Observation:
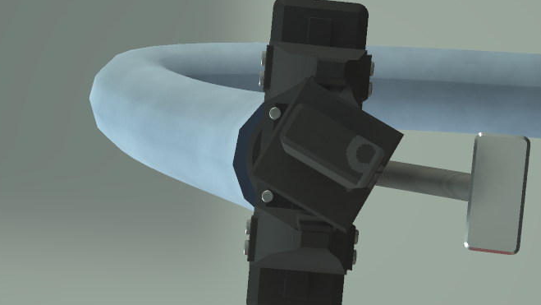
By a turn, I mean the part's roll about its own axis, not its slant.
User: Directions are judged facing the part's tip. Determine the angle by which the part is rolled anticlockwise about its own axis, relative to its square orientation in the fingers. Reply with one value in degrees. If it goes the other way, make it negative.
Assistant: -25
